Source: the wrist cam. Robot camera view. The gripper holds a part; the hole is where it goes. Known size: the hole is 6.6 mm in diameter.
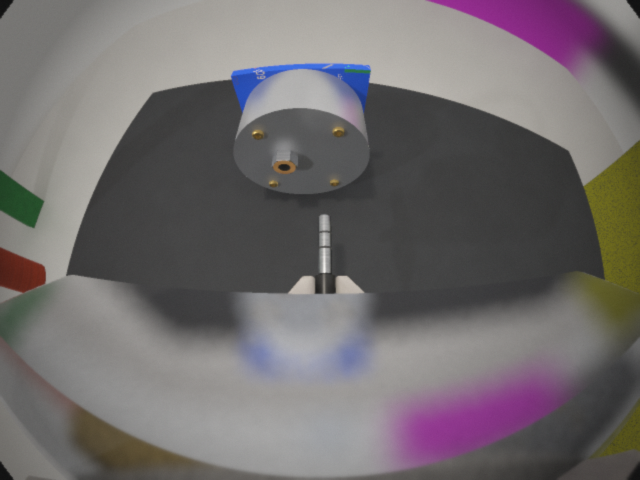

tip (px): x=324, y=215
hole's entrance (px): x=284, y=167
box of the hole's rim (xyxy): [278, 163, 290, 171]
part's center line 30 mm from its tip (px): x=325, y=276
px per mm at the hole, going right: 1.9
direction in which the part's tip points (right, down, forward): [0.00, -0.94, 0.33]
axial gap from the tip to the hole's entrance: 2.52 cm
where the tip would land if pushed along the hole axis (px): x=324, y=173

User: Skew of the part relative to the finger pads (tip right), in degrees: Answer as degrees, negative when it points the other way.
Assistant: 0

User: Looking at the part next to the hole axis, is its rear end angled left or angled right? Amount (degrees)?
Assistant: 0°

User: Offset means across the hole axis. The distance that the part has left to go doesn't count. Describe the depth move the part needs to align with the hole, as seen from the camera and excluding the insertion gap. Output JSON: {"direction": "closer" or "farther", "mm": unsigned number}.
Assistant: {"direction": "closer", "mm": 4.9}

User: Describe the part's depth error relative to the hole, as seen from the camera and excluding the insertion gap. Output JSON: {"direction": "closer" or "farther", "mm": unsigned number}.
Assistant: {"direction": "farther", "mm": 4.9}
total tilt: 0°
